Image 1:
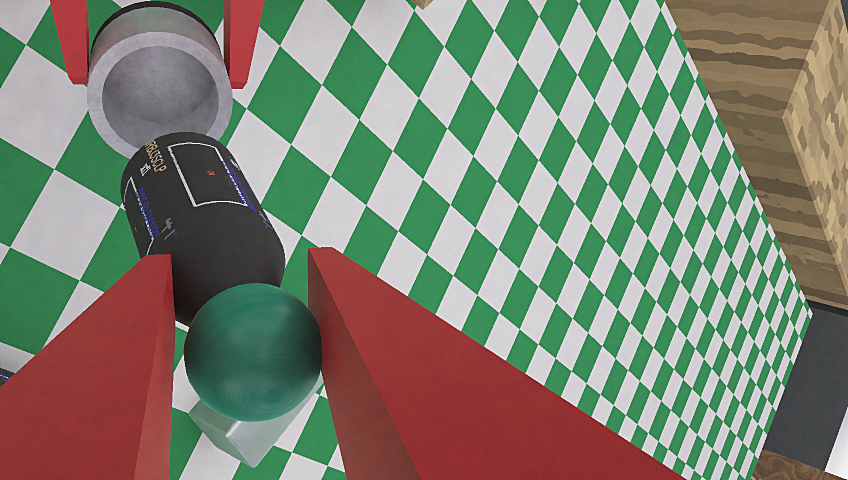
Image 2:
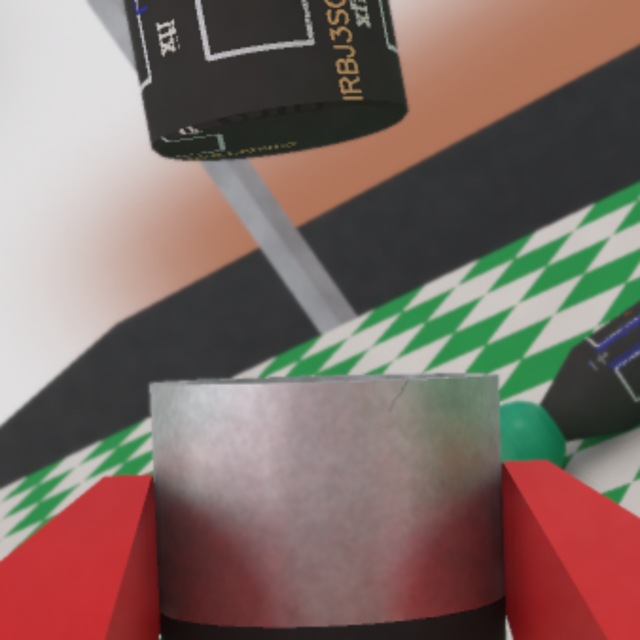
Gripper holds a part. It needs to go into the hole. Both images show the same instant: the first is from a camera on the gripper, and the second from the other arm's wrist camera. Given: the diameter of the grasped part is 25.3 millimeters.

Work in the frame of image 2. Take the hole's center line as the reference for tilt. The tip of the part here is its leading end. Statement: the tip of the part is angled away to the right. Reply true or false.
true

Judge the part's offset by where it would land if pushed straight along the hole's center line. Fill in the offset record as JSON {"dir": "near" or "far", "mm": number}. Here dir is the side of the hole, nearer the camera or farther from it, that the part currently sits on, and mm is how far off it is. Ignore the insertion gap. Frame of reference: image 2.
{"dir": "far", "mm": 9.9}

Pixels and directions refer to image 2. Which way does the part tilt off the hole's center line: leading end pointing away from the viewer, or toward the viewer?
toward
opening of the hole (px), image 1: (161, 101)
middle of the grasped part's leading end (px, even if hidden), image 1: (181, 184)
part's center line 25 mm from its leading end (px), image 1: (207, 244)
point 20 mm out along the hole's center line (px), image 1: (164, 134)
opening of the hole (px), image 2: (326, 378)
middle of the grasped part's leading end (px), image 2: (282, 134)
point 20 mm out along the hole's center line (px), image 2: (319, 164)
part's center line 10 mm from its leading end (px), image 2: (264, 33)
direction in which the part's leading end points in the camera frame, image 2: [0.17, 0.98, 0.05]
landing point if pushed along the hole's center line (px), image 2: (291, 377)
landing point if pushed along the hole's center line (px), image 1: (175, 141)
